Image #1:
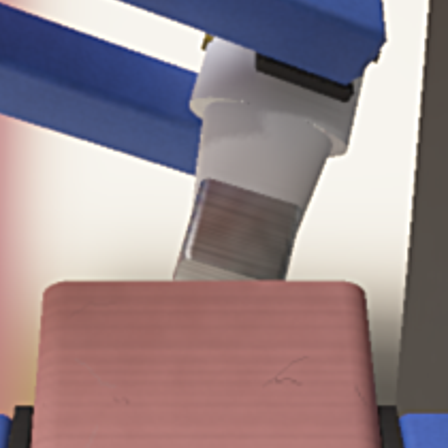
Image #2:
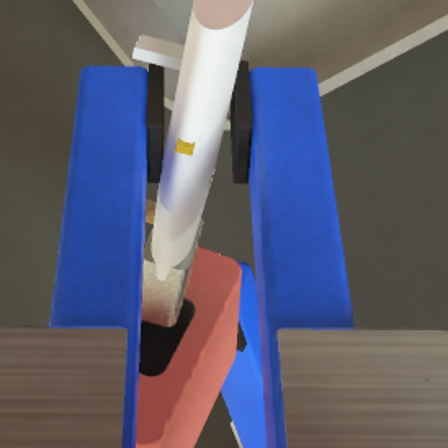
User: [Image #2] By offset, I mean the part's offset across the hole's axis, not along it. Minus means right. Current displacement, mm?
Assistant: -1.5 mm
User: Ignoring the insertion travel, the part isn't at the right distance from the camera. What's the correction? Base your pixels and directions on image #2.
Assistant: Bring it closer to the camera.
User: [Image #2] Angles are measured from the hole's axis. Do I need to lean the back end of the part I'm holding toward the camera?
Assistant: Yes.
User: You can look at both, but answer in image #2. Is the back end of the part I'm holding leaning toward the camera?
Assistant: No.
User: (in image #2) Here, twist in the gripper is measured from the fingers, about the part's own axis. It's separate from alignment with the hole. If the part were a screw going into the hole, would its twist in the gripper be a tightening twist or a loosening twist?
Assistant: It would be a tightening twist of 13 degrees.
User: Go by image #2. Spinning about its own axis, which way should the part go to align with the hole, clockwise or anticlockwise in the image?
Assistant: It should go clockwise.
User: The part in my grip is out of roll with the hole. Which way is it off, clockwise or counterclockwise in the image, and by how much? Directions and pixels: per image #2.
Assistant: Counterclockwise, by 11°.
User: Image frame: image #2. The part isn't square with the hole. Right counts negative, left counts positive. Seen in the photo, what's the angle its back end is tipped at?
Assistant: -10°
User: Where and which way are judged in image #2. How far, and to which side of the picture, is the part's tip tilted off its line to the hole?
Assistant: 10° to the left
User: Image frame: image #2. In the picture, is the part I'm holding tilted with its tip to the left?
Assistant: Yes
